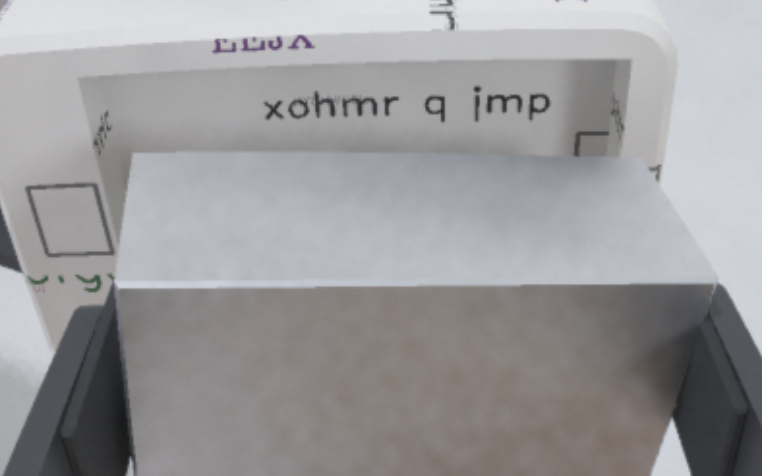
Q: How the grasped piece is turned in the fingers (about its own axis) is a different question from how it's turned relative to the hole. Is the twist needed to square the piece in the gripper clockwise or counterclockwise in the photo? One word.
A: counterclockwise
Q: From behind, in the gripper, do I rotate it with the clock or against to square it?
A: against
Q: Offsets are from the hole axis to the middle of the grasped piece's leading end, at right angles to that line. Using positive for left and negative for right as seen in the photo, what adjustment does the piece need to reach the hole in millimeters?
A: +3.0 mm
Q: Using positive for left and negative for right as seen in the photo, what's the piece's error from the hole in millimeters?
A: -3.0 mm
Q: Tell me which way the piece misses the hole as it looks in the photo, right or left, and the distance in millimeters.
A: Right, 3.0 millimeters
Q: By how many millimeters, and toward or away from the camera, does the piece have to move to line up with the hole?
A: 1.1 mm toward the camera.
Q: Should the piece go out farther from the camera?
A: No
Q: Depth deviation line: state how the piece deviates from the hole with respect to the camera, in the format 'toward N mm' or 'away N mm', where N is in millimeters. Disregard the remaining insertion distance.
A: away 1.1 mm
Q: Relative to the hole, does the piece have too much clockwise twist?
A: Yes.
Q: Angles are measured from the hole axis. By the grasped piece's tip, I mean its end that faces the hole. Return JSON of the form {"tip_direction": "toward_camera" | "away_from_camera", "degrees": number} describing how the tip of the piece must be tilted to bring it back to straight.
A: {"tip_direction": "toward_camera", "degrees": 6}
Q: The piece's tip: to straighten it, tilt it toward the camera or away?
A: Toward, by 6°.
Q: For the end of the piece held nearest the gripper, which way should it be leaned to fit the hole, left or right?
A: left
